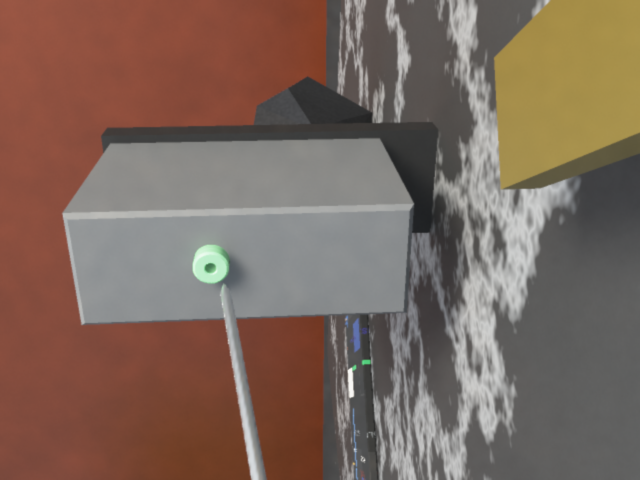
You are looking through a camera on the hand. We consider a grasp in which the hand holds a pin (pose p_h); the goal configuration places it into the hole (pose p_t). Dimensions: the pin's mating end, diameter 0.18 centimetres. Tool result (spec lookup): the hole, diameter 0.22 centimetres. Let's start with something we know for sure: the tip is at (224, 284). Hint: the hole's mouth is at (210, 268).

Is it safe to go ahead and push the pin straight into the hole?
Not yet. Tilt the pin's back end 9° left and 4° to the near side, pivoting on its tip. Shift the pin 2.7 mm left and 1.6 mm to the far side. Then slide it straight in.

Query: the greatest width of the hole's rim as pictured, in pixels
12 px

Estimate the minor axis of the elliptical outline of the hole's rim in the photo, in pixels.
10 px

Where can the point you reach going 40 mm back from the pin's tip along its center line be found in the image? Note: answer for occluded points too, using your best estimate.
(255, 458)

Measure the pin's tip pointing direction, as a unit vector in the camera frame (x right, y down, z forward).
[-0.22, -0.50, 0.84]

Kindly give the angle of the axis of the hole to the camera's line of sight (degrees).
28°

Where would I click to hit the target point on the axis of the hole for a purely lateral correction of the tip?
(207, 290)

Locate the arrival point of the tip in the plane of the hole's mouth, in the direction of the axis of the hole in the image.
(226, 263)

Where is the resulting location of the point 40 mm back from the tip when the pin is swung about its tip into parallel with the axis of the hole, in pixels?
(206, 441)
